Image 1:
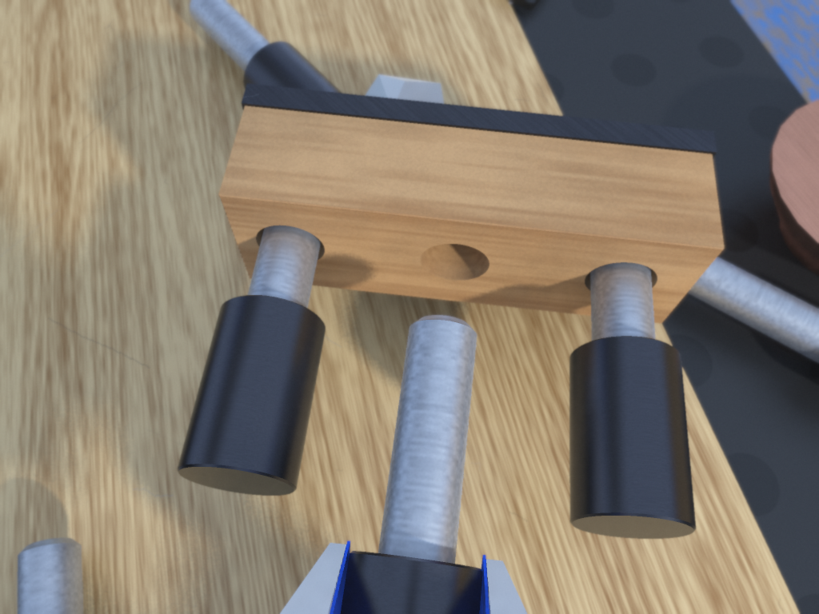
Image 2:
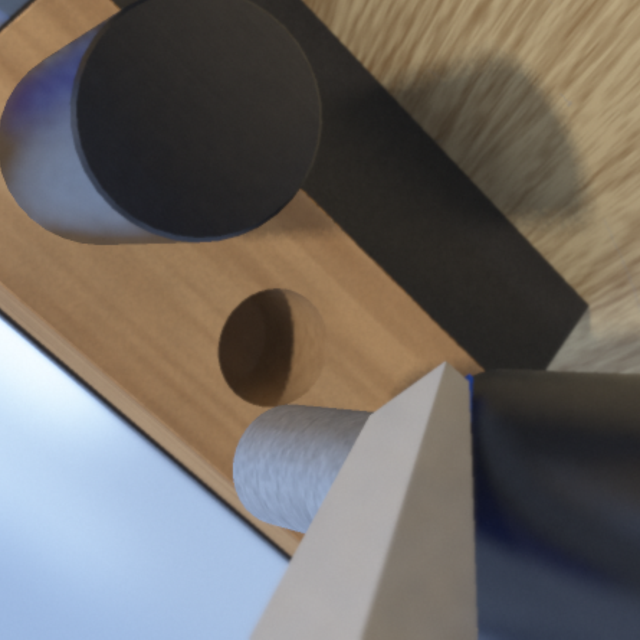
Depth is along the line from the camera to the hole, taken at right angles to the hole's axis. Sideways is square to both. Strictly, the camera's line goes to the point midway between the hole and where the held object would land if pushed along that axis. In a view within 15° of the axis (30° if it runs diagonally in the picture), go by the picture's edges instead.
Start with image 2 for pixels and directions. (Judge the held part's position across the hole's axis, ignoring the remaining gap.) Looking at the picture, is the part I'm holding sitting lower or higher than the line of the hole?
lower
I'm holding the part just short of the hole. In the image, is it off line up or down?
down
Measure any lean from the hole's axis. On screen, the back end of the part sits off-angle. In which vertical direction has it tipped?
Up
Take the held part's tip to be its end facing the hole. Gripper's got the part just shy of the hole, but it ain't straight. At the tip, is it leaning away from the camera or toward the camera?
Toward
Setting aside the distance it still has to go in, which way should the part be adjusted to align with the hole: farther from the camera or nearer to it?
Farther
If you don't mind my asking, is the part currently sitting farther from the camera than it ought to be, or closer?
closer
